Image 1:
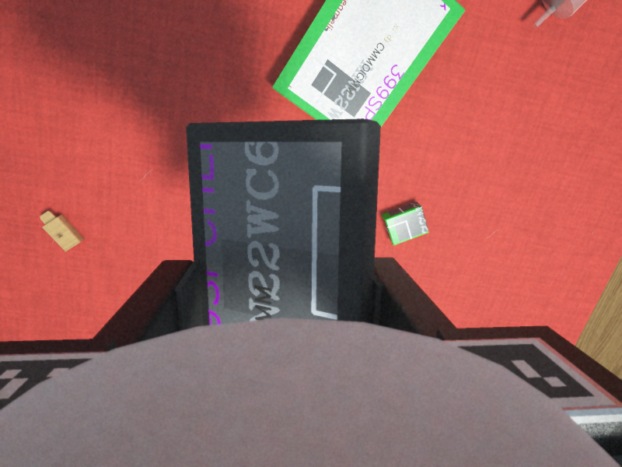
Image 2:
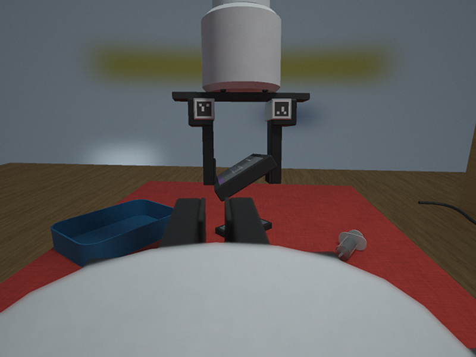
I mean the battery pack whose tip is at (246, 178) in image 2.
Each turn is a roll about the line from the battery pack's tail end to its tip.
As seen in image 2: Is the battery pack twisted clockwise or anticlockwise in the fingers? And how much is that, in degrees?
Anticlockwise, 31°
